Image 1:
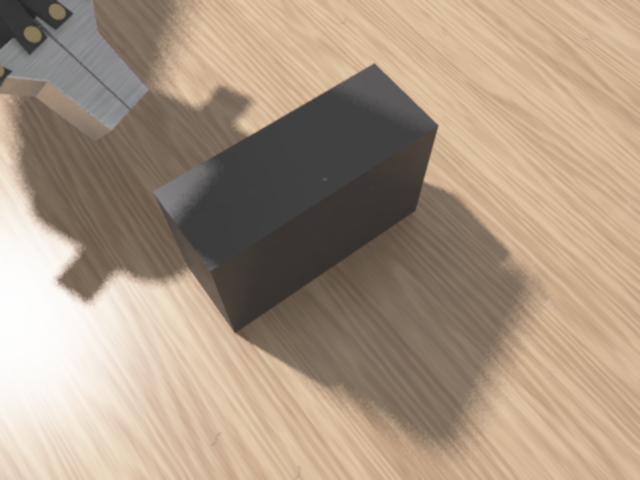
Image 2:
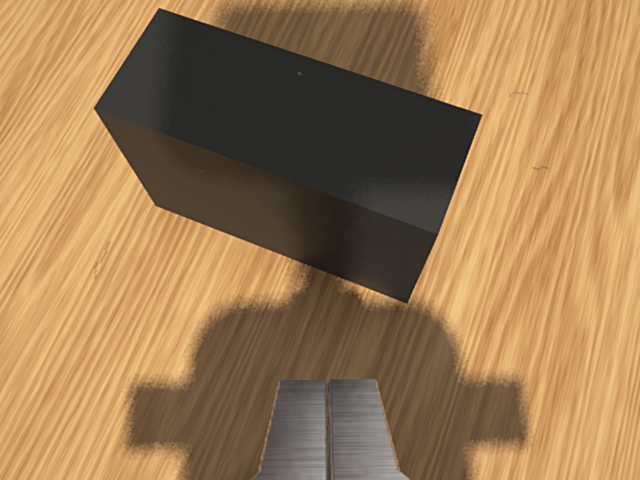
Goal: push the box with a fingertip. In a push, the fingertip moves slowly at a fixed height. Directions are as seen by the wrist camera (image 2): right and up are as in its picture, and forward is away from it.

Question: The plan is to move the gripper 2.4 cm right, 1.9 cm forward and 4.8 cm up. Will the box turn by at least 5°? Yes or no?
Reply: Yes

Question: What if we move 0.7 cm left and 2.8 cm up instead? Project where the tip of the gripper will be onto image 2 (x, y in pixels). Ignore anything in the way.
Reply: [293, 276]

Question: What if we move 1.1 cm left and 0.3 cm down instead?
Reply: [273, 434]
